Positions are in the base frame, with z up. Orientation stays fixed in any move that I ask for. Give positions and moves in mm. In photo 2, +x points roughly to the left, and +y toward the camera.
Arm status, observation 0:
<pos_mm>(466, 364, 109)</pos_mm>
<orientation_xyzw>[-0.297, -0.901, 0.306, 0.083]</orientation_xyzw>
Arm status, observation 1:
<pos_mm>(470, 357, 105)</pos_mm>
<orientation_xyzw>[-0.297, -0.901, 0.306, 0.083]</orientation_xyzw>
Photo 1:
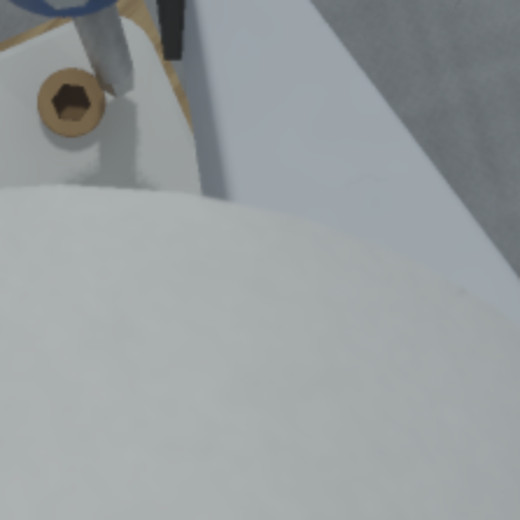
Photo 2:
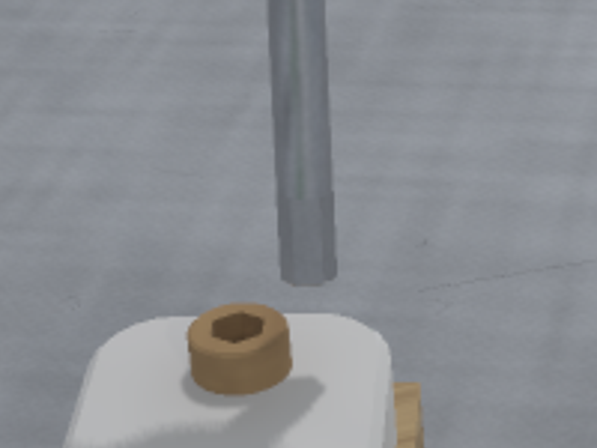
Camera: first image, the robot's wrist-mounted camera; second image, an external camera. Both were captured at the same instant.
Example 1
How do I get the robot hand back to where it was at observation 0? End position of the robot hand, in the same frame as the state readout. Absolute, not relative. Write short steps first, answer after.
Now at (470, 357, 105)
Move by (-4, 7, 4)
x: 470 - 4 = 466
y: 357 + 7 = 364
z: 105 + 4 = 109
=> (466, 364, 109)
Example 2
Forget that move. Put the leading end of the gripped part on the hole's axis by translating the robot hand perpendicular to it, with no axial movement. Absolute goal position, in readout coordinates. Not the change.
(478, 356, 105)
